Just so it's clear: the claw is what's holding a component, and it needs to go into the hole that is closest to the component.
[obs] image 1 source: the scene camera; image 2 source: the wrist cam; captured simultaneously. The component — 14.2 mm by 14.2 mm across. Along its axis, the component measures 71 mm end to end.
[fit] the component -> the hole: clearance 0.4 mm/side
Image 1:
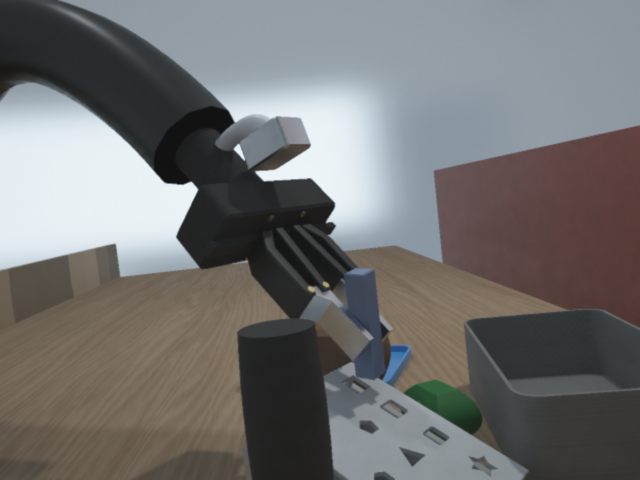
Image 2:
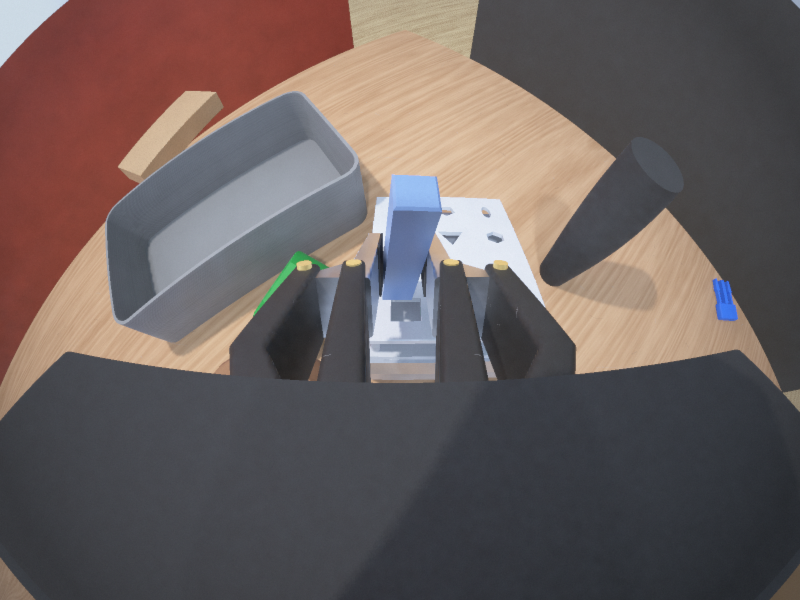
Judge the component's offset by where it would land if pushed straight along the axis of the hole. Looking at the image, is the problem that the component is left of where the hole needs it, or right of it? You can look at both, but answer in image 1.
It's right of it.

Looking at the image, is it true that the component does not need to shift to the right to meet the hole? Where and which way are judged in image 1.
Yes

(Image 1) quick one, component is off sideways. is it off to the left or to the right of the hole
to the right

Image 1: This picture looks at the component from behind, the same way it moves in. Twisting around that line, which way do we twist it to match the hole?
Clockwise.

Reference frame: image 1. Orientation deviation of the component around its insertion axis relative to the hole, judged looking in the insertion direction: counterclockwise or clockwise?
counterclockwise

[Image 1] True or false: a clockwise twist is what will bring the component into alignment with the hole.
True

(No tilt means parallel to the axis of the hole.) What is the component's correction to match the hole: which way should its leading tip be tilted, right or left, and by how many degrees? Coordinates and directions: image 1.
Left, 21 degrees

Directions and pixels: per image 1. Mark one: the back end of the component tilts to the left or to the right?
left

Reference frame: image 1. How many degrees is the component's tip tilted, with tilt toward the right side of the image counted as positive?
21°

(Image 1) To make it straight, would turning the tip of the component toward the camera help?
No
